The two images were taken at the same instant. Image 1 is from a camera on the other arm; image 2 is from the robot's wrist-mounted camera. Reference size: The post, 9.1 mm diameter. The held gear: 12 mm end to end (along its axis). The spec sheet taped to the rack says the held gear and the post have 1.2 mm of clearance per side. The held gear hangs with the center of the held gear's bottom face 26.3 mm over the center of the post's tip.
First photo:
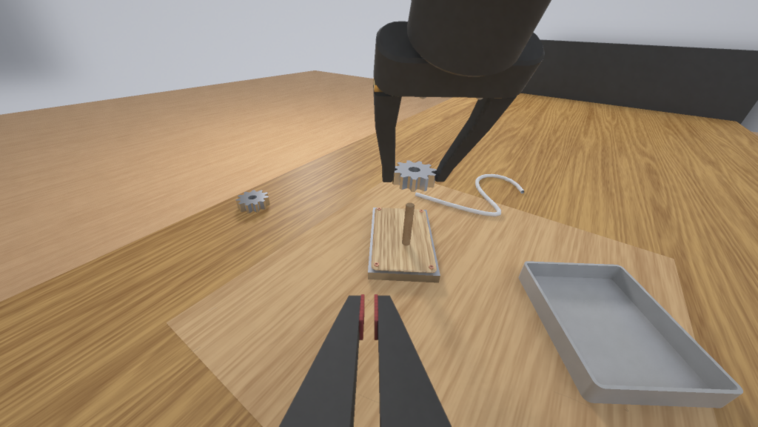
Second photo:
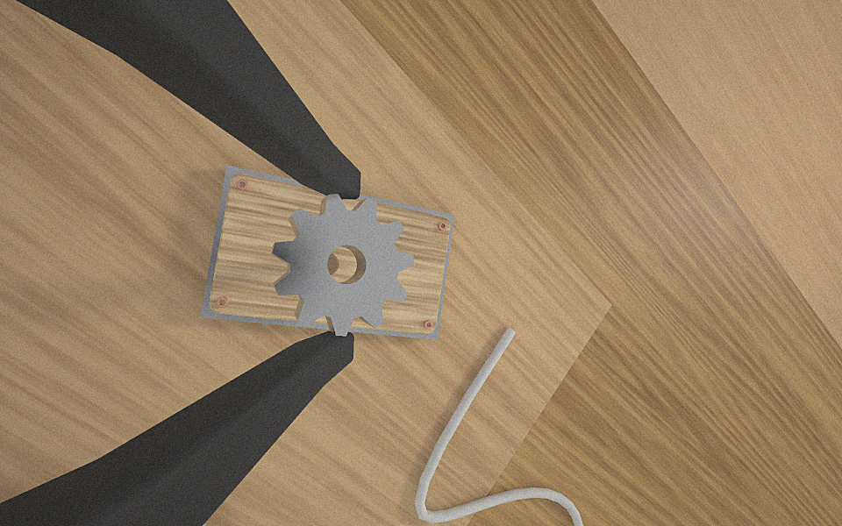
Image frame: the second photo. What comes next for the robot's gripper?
It's lined up and straight, so slide it straight on.
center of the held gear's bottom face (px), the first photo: (413, 181)
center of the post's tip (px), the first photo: (410, 204)
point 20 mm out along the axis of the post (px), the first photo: (412, 187)
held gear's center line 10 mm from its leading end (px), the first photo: (414, 171)
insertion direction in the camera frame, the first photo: [-0.03, 0.84, 0.54]
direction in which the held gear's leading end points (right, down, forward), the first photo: [-0.03, 0.84, 0.54]
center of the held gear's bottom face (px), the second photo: (339, 264)
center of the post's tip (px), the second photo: (327, 264)
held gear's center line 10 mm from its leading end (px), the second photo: (345, 264)
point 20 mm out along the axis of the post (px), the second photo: (336, 264)
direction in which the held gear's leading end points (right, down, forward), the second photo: [-0.37, 0.00, 0.93]
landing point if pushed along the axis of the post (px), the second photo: (326, 264)
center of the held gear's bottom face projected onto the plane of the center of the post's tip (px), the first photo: (410, 204)
